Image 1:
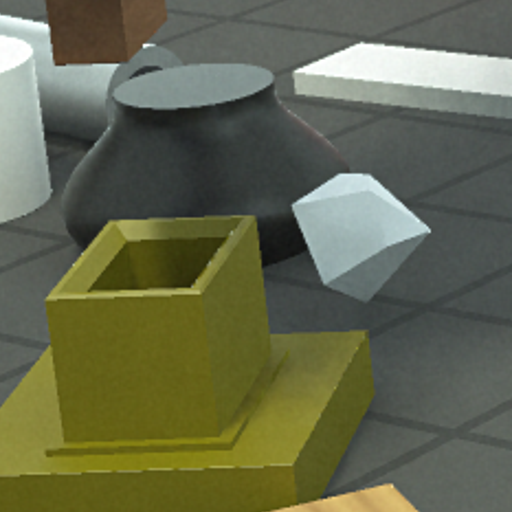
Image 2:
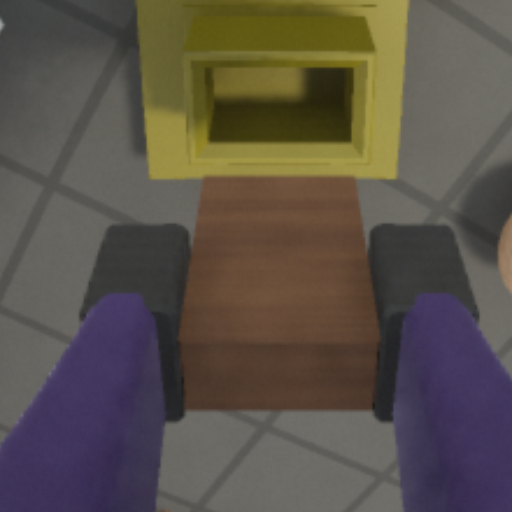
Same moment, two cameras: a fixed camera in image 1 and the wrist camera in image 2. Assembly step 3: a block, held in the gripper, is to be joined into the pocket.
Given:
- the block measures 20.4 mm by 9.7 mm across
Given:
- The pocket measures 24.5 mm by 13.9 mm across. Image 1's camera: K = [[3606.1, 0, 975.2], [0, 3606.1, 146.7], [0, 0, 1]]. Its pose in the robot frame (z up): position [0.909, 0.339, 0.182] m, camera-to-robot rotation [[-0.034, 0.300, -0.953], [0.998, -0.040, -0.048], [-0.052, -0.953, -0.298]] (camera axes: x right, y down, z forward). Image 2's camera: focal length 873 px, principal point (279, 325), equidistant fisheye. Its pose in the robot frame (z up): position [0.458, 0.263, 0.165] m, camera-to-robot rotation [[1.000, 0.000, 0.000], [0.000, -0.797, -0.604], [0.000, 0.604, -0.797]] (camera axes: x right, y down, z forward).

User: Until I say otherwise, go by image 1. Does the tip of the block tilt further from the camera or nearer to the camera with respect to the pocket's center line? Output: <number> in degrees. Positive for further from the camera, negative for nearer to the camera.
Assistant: 0
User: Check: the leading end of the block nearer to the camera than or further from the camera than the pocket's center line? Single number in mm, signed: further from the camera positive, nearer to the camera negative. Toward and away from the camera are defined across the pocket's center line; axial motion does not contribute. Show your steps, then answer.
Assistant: Image 1: tip at (112, 43), pocket at (153, 254)
Image 2: tip at (279, 206), pocket at (279, 110)
Let g be the gap along the axis, d the offset away from image 1's camera, and s the offset to the right in image 1
s ≈ -1.8 mm
In image 1 it looks 28.1 mm out along the axis: 0.95 g + 0.31 d = 28.1
In image 2 it looks 0.0 mm across the axis (right is positive): -0.96 d - 0.28 s = 0.0
Solving: g = 29.4 mm, d = 0.5 mm
So: 0.5
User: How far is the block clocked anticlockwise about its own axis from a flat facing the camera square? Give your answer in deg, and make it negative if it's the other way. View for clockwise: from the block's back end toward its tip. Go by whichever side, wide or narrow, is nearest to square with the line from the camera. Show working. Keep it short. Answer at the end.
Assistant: Across its tip, its midline runs from (75, 44) to (148, 41)
Square to the camera, that would run from (74, 47) to (149, 38)
So it's rolled about 17° clockwise
So: -17
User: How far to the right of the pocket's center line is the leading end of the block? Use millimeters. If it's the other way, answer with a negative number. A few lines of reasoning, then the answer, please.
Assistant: Tip at (112, 43), pocket at (153, 254)
Gap along the axis ≈ 29.3 mm
Pushed straight in, it lands at (139, 254)
Its miss has a component of 13.7 px to the left
Scale that way ≈ 7.7 px/mm
Offset = 13.7 / 7.7 = 1.8 mm
So: -1.8
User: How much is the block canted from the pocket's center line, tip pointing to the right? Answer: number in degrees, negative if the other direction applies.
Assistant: 0
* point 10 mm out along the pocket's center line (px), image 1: (143, 182)
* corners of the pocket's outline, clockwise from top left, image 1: (125, 226), (225, 222), (181, 283), (76, 287)
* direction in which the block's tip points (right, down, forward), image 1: [0.05, 0.95, 0.30]
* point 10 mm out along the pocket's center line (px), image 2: (279, 135)
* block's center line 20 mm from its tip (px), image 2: (279, 289)
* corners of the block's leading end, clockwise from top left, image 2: (203, 175), (354, 175), (351, 236), (206, 236)
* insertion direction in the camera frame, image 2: [0.00, -0.60, 0.80]
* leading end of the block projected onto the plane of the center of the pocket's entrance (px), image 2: (279, 120)
